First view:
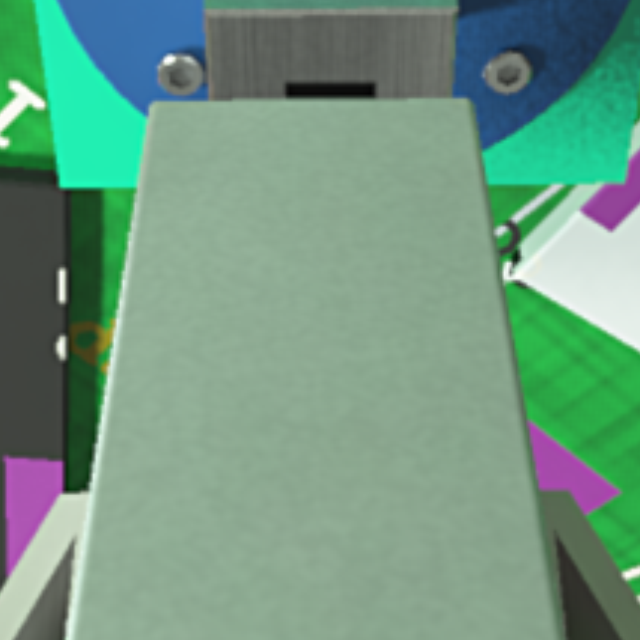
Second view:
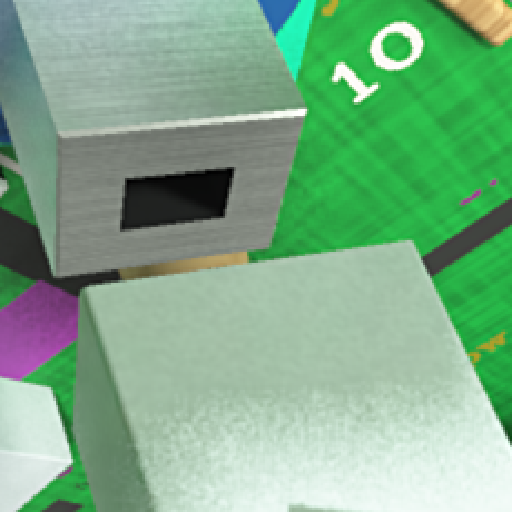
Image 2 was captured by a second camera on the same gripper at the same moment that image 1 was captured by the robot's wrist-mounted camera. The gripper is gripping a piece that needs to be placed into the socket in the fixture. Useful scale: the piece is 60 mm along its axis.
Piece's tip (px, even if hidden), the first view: (312, 216)
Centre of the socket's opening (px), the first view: (330, 139)
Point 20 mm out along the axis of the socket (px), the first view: (334, 283)
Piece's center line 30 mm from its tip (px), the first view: (314, 488)
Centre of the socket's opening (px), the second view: (177, 199)
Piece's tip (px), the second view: (212, 278)
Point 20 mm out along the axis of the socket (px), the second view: (239, 364)
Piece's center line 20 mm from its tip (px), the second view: (282, 459)
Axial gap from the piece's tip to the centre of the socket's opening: 11.2 mm
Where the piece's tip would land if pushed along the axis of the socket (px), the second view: (178, 188)
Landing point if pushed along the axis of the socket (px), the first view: (311, 140)
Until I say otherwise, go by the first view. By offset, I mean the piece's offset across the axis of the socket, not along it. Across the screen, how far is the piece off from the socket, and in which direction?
1.6 mm to the left
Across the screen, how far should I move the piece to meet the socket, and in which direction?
1.6 mm to the right
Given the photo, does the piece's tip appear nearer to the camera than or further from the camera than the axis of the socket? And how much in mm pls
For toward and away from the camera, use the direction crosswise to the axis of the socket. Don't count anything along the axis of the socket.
0.0 mm
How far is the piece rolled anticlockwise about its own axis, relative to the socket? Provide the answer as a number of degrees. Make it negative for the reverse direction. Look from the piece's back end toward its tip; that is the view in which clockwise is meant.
0
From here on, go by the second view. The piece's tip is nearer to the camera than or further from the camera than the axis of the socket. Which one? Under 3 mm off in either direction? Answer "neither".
neither
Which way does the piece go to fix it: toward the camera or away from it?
Away from the camera, 1.5 mm.
